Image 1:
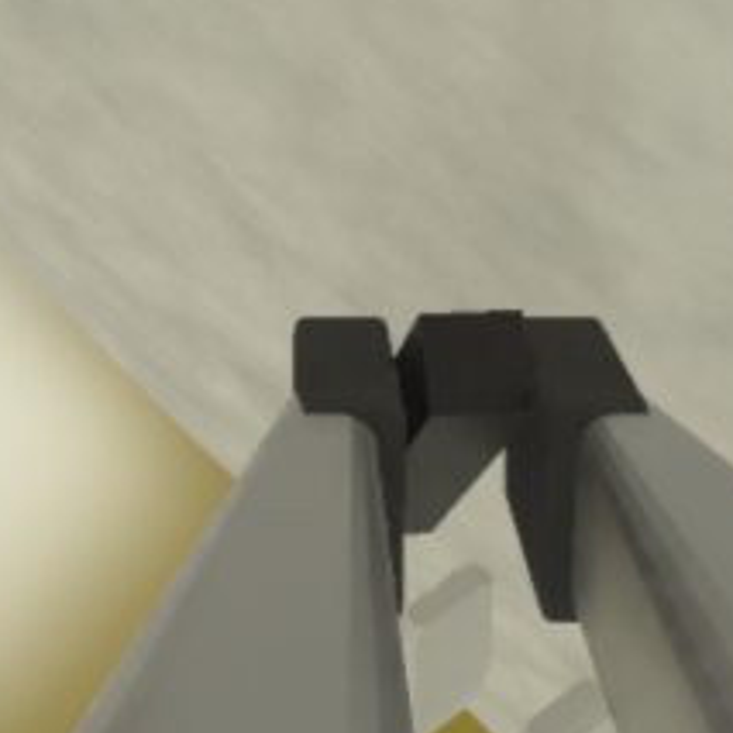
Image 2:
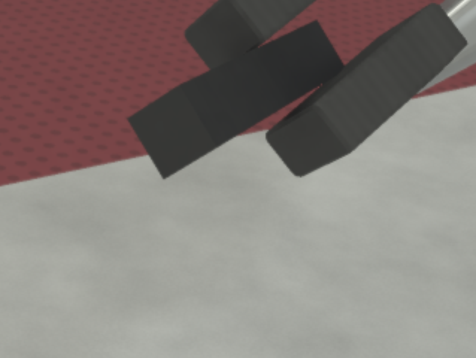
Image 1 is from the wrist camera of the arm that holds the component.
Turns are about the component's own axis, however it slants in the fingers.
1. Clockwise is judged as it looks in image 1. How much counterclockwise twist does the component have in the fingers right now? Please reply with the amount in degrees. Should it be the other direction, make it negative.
5
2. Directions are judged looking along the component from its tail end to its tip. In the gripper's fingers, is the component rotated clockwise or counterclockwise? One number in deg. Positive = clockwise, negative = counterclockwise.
-5
